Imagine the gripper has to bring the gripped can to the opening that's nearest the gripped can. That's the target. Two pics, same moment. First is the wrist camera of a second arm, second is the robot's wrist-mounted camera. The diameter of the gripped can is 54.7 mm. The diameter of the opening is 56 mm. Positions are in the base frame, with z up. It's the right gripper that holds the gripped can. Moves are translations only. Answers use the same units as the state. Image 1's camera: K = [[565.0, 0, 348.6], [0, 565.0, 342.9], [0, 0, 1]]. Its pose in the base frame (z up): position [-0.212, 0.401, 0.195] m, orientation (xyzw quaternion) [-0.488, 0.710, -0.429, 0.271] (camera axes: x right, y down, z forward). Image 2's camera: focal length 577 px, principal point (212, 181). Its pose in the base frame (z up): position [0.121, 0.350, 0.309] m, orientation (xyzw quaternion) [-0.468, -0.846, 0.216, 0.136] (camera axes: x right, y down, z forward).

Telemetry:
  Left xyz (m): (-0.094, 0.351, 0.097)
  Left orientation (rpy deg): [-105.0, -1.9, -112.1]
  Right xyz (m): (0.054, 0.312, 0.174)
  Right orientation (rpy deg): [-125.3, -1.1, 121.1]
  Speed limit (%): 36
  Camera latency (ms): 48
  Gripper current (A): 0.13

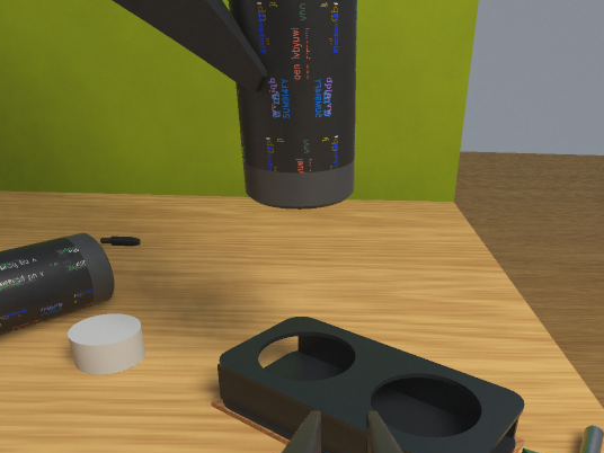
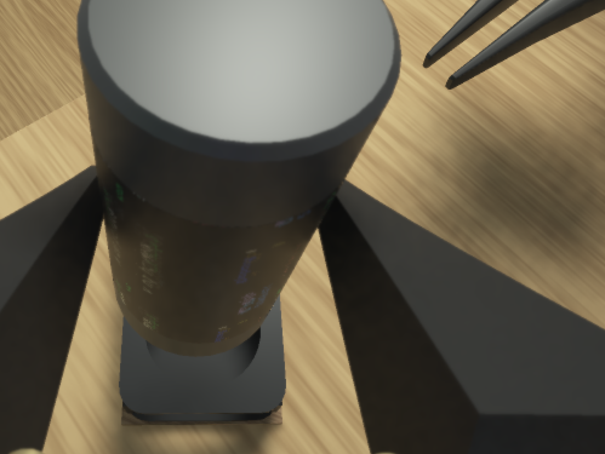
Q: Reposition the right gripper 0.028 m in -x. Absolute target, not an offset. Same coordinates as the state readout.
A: (0.026, 0.312, 0.174)

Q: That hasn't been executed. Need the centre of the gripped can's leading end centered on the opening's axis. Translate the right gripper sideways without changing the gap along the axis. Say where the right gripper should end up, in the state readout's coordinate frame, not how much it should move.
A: (0.046, 0.312, 0.174)

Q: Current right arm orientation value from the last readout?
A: [-125.3, -1.1, 121.1]
